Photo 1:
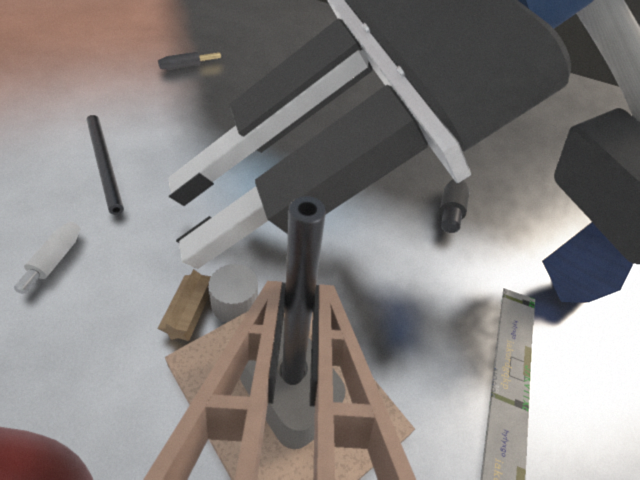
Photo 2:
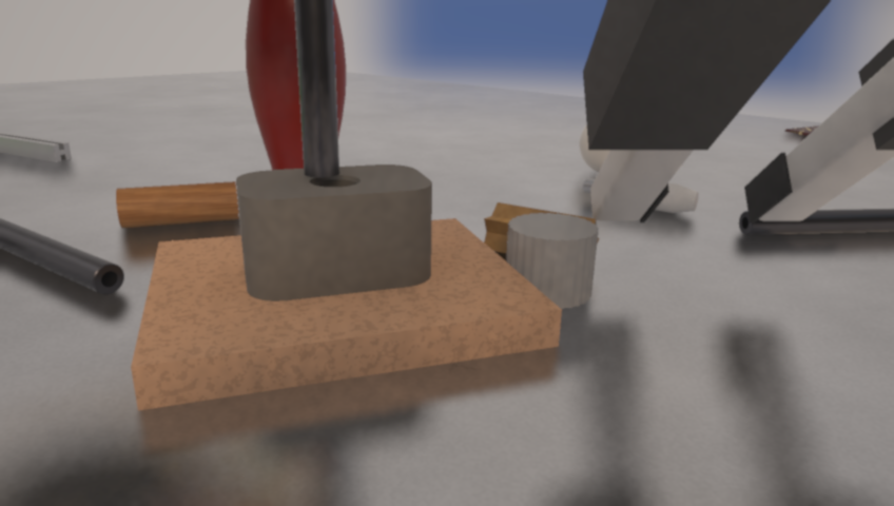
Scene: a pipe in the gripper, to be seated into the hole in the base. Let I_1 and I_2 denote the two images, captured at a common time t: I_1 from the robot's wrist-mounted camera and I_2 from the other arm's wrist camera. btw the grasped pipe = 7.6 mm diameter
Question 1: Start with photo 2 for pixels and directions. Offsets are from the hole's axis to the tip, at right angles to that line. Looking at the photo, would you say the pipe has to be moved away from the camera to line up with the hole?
No
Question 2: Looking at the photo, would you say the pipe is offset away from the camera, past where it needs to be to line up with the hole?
Yes
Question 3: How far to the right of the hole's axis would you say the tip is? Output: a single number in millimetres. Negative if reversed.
-3
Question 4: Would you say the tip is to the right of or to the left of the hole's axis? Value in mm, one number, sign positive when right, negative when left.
-3
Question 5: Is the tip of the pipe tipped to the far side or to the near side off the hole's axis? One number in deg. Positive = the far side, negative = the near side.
-2
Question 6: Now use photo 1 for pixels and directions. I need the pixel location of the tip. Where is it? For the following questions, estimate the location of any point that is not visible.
[292, 374]
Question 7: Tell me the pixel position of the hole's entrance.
[292, 367]
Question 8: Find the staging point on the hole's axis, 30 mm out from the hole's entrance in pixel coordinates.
[299, 325]
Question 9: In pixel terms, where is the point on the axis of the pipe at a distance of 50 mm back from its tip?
[299, 298]
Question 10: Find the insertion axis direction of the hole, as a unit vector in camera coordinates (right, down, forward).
[-0.11, 0.65, 0.75]
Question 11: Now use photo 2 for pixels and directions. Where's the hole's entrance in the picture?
[335, 180]
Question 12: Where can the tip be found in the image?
[322, 173]
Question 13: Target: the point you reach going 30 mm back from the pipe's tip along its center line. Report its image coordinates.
[314, 26]
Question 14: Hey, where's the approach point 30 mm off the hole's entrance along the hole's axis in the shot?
[329, 34]
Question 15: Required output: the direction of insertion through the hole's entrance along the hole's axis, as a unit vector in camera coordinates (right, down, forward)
[-0.02, 0.94, 0.35]
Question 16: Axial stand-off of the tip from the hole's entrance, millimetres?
1 mm
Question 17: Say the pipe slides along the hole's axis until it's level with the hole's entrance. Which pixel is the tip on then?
[322, 179]
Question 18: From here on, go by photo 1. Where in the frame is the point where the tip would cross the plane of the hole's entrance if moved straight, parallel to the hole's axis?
[292, 376]
